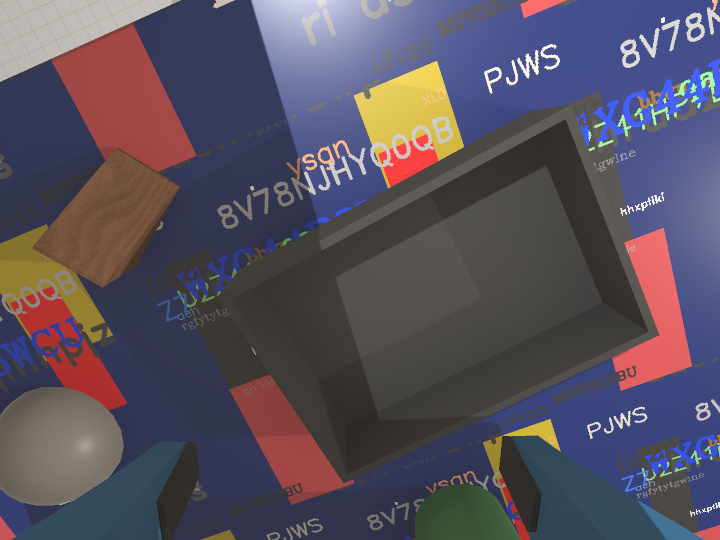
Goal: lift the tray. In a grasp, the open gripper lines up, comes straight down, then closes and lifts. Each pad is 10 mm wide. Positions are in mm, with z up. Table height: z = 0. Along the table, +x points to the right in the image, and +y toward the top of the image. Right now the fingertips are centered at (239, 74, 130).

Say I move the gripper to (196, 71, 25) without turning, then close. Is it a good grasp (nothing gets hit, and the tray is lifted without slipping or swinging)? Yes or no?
Yes

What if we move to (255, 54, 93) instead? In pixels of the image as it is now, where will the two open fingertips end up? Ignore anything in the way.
(286, 435) and (508, 431)

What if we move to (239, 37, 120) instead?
(222, 538) and (478, 532)

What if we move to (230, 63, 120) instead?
(181, 469) and (453, 463)

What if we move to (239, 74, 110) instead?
(219, 412) and (478, 408)
